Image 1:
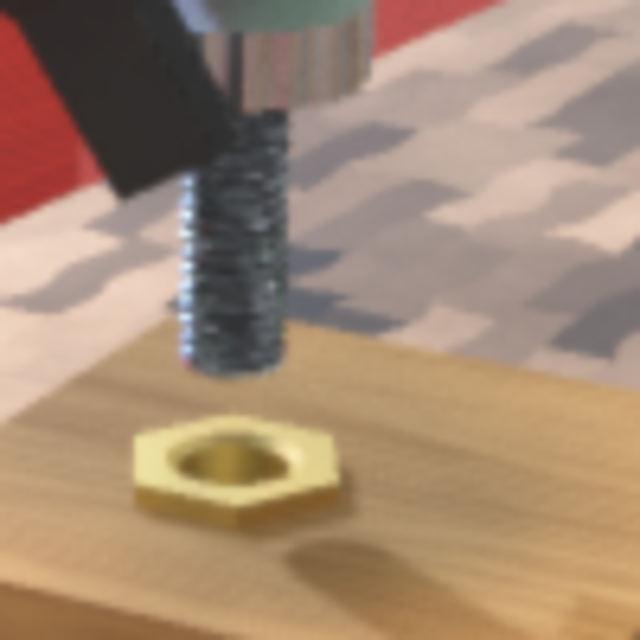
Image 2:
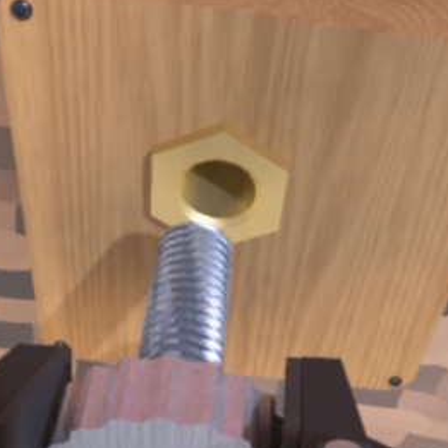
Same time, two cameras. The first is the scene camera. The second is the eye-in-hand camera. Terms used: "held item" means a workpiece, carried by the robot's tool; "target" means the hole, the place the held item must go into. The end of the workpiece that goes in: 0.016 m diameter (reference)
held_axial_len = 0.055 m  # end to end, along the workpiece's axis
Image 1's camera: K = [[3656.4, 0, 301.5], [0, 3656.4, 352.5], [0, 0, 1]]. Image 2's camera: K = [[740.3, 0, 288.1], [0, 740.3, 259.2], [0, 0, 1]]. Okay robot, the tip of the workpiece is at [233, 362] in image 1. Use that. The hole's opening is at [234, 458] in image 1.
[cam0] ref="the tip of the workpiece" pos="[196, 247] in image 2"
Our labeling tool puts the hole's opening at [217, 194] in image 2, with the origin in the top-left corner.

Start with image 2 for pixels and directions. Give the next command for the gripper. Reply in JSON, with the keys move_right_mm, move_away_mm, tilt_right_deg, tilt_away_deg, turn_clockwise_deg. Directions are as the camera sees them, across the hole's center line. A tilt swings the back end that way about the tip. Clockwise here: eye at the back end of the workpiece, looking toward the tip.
{"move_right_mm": 3.0, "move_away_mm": -1.4, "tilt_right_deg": -1, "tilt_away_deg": 0, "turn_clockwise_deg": 0}
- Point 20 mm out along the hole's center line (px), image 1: [235, 333]
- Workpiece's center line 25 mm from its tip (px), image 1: [235, 200]
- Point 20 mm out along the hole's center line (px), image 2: [209, 255]
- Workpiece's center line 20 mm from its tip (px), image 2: [186, 318]
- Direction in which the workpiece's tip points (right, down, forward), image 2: [0.01, -0.70, 0.71]
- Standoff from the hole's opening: 16.6 mm
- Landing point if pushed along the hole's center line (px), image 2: [204, 197]
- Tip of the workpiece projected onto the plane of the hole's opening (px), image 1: [232, 467]

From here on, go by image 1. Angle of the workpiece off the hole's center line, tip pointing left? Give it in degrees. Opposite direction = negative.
0

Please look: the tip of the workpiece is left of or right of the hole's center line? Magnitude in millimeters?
0.3 mm left
